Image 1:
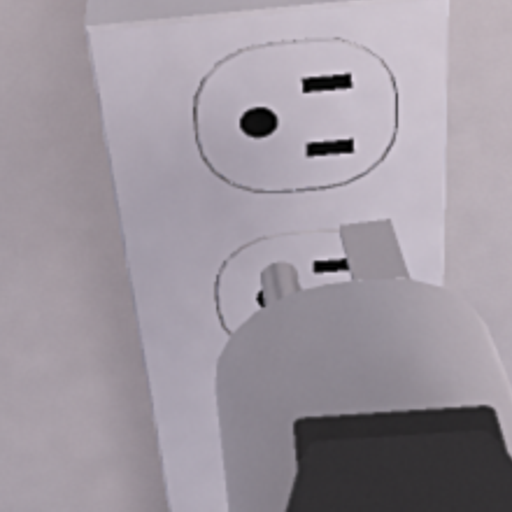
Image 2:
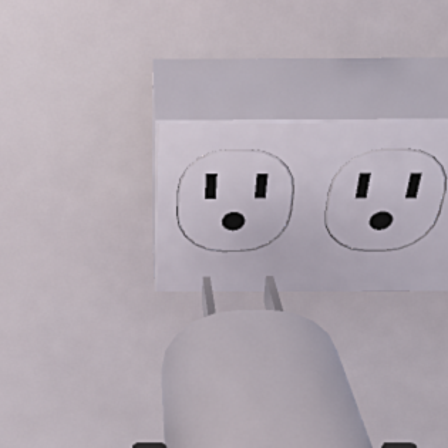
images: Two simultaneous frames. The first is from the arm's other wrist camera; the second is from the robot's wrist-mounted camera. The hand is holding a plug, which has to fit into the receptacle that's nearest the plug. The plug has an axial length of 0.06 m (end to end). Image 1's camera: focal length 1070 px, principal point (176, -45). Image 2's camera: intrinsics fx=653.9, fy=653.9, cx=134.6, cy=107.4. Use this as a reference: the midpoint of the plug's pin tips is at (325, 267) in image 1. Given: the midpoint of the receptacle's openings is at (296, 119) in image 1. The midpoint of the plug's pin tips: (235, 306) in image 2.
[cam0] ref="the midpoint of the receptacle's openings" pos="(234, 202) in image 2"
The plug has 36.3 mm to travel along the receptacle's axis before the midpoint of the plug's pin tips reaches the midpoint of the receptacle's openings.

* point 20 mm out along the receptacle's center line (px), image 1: (311, 206)
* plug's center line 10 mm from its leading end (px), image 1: (340, 329)
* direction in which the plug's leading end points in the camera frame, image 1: [-0.06, -0.48, 0.88]
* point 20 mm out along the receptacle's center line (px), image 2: (246, 254)
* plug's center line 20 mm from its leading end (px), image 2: (250, 384)
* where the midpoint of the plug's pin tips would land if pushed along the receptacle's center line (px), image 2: (217, 203)
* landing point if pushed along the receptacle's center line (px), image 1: (293, 95)

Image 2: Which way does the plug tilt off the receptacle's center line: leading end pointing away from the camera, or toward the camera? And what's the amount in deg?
2 degrees away

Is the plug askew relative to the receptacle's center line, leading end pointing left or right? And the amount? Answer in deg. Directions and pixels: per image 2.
1 degree left
